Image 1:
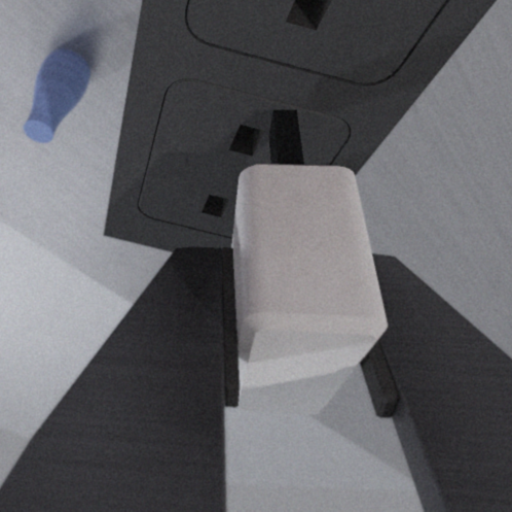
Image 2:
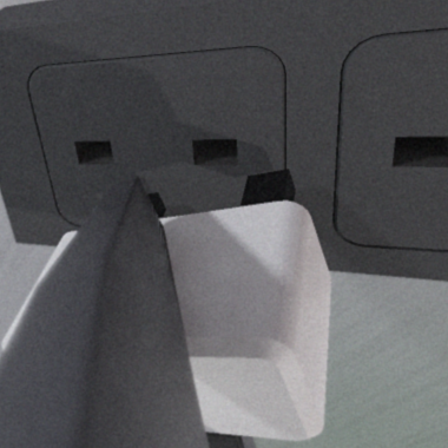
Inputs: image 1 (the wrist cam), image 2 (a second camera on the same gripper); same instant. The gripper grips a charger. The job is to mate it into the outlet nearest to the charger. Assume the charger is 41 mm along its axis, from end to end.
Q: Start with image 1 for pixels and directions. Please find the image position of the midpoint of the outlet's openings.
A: [229, 176]

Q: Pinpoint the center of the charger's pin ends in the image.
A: [274, 163]

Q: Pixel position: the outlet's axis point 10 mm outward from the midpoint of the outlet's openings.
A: [226, 213]

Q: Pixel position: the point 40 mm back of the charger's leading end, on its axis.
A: [291, 371]

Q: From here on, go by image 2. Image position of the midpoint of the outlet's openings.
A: [151, 152]

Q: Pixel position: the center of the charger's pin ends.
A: [205, 191]

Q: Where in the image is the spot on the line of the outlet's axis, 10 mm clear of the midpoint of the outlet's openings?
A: [134, 180]

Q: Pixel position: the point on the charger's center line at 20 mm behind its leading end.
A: [178, 271]

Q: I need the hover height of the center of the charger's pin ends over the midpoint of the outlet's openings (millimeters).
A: 2.6 mm

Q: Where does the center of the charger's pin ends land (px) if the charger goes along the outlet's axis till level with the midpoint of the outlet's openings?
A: [208, 184]

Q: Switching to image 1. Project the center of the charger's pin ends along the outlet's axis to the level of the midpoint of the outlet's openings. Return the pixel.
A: [274, 154]

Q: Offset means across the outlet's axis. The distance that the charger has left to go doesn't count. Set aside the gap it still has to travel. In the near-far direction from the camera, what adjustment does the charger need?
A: Move it farther from the camera.

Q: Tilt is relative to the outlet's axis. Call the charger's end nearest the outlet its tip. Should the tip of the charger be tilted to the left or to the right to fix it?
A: The tip should be tilted to the right.

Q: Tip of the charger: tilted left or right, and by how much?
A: Left by 4°

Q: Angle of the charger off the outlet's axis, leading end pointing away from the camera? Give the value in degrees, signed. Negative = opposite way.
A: -2

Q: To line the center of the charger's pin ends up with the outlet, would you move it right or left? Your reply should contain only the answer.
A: Left

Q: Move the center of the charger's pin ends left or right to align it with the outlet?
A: Left

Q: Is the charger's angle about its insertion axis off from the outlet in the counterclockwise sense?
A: Yes.

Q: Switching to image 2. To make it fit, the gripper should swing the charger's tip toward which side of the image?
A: Right

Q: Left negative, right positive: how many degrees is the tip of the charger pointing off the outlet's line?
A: -2°
